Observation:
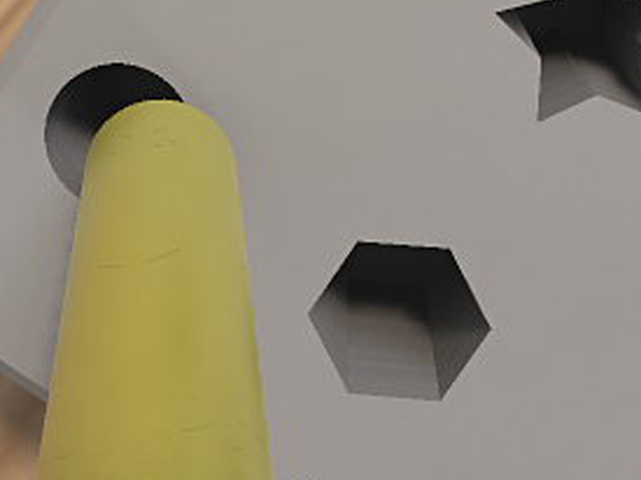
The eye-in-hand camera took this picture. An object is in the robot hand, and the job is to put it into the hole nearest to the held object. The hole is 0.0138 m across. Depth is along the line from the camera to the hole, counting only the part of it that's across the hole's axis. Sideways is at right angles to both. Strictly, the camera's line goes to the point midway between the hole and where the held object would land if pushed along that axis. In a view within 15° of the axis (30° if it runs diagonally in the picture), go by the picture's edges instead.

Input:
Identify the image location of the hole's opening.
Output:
(118, 137)

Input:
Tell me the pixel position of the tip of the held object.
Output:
(160, 173)

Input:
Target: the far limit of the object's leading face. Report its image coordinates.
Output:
(132, 240)

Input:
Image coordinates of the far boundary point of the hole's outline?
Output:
(90, 204)

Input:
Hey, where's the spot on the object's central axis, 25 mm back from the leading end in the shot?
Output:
(158, 279)

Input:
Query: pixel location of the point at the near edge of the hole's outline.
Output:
(147, 69)

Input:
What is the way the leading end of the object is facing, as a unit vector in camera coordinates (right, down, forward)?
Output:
[0.01, -0.13, 0.99]

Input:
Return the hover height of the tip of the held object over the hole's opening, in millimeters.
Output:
5

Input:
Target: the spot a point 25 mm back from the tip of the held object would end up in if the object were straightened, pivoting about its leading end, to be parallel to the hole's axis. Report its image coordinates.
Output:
(126, 266)

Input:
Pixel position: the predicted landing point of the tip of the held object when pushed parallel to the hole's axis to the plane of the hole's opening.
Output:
(165, 159)

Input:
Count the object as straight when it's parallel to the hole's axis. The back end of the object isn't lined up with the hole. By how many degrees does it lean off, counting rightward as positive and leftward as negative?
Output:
+6°
